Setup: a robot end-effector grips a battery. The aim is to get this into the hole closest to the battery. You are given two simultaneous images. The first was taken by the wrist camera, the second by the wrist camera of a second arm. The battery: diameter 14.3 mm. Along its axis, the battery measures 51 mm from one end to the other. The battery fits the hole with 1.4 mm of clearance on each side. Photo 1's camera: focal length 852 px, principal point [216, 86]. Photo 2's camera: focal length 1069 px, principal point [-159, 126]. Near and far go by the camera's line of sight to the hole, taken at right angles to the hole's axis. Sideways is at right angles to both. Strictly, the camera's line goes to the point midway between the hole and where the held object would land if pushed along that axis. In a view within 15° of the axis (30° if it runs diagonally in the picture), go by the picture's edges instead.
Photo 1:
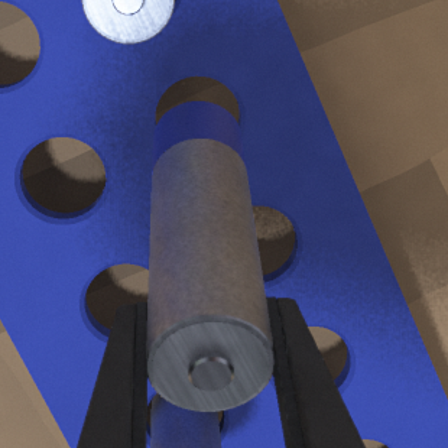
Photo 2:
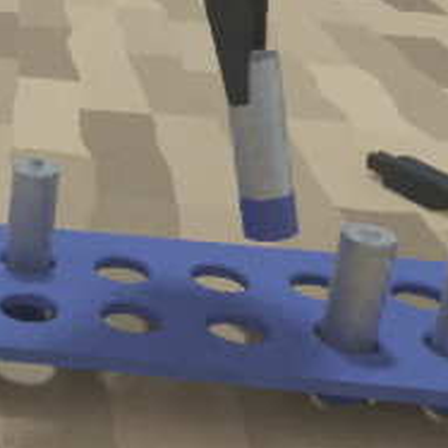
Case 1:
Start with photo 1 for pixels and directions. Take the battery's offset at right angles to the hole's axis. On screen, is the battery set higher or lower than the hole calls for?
higher

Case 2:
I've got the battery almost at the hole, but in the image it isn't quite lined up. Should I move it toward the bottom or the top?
bottom

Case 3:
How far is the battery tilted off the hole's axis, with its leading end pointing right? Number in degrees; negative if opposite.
1

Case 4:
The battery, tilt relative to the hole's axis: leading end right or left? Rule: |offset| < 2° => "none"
none

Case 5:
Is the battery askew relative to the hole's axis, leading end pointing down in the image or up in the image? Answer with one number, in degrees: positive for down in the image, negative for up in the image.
-15

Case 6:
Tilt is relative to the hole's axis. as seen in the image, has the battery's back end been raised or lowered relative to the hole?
it's been lowered.

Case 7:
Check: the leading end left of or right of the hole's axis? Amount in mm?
Left, 1.3 mm

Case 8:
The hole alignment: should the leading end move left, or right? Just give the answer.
Right
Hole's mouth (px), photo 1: [198, 119]
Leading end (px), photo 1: [197, 138]
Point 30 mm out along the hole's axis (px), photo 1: [205, 162]
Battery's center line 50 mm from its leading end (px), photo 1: [210, 367]
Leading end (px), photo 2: [270, 233]
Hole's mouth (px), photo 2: [238, 325]
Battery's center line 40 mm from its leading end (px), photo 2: [254, 92]
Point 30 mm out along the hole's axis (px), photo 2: [255, 230]
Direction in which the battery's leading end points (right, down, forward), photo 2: [0.19, 0.96, 0.20]
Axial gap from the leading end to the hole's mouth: 29.7 mm
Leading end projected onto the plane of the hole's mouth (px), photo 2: [253, 327]
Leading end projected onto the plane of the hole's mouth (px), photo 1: [191, 100]

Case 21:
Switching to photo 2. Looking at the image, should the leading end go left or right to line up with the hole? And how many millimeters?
Left, 4.1 mm
